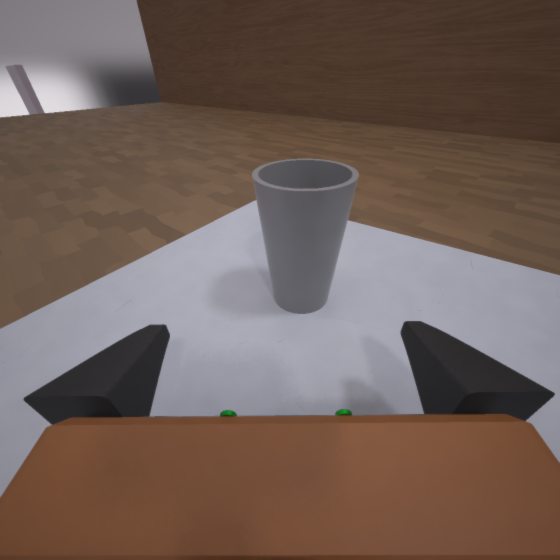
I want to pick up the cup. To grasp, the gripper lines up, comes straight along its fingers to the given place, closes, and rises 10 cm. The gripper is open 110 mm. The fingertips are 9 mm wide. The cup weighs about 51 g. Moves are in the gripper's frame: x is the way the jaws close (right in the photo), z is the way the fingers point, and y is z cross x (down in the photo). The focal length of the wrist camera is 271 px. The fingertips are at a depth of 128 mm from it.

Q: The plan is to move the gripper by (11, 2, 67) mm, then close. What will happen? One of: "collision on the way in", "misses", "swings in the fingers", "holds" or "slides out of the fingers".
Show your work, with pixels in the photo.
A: Open fingertips: (217, 255) and (381, 252)
Their height above the table: 44 mm
Way in: clear.
The fingers overlap it by 16 mm from their tips.
Width at the pads: 46 mm
Once gripped, the pads press on it about 20° from head-on.
Weight: about 51 g
Center of mass: (302, 244)
The pads can hold that.
Answer: holds

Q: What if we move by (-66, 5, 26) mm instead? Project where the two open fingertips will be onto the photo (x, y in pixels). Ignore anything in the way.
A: (68, 301) and (263, 298)

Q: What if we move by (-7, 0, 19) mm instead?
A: (167, 302) and (376, 300)

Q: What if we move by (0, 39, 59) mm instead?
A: (209, 304) and (359, 302)
